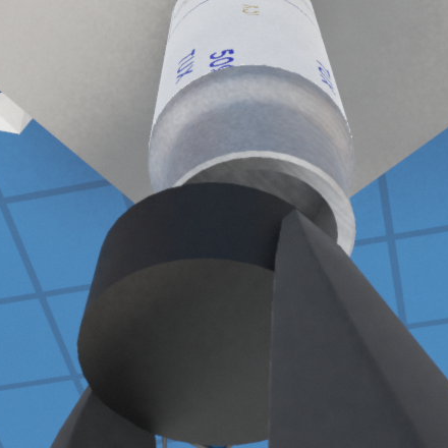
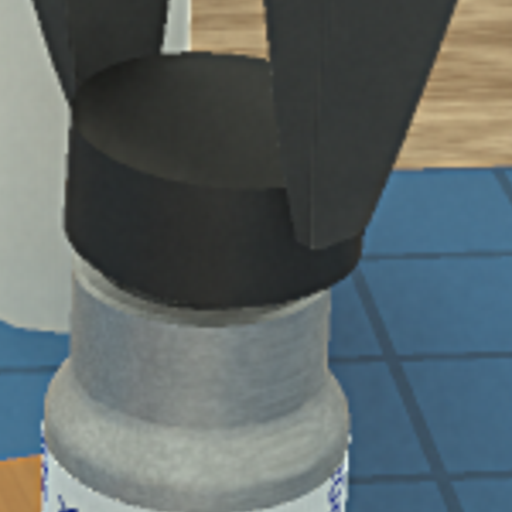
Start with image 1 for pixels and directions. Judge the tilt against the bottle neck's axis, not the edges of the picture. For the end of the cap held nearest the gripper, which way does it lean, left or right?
left
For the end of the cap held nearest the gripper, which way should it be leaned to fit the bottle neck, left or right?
right
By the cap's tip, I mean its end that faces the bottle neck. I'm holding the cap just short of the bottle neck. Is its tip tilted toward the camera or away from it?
Toward the camera.
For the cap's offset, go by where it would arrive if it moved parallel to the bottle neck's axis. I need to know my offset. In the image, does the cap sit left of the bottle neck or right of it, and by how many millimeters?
Left of it, 7 mm
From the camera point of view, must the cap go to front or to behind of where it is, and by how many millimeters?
To front, 2 mm
